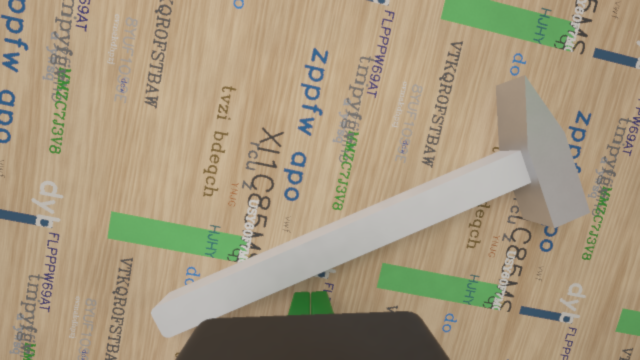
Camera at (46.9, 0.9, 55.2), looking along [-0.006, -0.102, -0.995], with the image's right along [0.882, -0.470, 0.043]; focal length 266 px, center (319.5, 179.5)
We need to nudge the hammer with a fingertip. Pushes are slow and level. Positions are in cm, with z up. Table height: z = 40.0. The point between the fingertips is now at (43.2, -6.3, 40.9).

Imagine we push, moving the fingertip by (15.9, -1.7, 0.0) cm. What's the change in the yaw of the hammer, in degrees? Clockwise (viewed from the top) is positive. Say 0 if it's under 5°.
-36

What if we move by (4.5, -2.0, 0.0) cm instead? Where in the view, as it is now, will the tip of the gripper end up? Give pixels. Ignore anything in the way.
(396, 292)

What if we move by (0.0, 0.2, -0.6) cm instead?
(309, 292)
